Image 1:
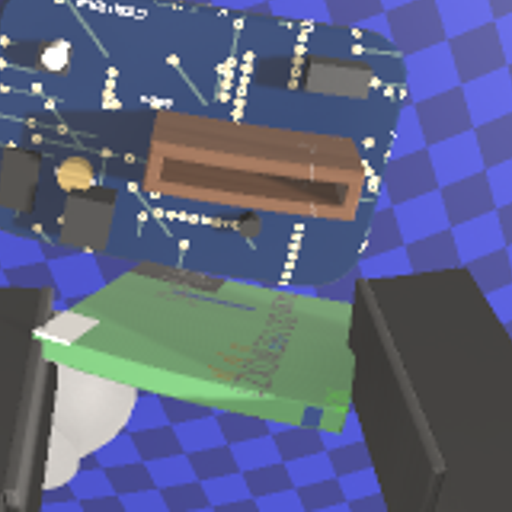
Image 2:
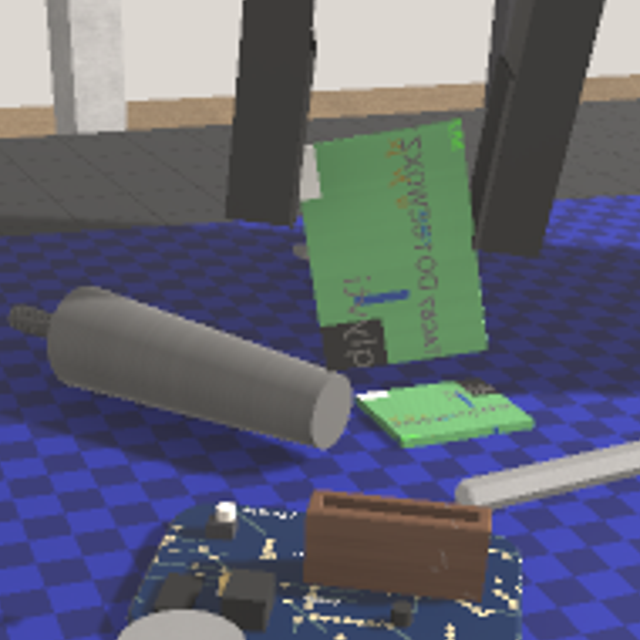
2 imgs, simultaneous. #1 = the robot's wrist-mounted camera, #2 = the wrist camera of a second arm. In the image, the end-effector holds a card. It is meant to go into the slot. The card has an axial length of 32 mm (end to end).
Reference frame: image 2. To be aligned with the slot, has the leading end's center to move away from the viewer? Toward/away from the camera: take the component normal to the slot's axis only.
yes

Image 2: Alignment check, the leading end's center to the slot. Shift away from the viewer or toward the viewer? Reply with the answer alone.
away

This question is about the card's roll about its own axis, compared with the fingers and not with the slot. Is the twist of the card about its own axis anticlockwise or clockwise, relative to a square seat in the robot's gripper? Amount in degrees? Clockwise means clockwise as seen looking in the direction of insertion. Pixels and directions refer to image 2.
12 degrees clockwise

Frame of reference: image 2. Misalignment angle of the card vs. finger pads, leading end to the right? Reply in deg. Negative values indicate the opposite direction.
15

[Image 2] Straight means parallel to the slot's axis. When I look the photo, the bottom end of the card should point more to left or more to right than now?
left

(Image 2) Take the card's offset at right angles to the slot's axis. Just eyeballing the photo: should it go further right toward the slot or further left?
It should go further right.

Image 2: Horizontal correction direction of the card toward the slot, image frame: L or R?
R

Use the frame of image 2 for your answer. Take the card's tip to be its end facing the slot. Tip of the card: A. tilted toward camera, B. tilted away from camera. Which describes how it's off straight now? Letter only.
A

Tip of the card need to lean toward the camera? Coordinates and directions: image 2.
No
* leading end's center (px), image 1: (249, 293)
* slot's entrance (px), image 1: (253, 184)
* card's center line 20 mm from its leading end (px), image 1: (213, 344)
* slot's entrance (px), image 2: (400, 508)
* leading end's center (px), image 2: (406, 360)
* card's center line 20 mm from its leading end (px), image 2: (388, 221)
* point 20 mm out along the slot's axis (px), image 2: (410, 393)
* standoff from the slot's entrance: 26.1 mm
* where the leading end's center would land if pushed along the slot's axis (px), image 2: (393, 514)
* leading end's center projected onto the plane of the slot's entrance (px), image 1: (244, 197)
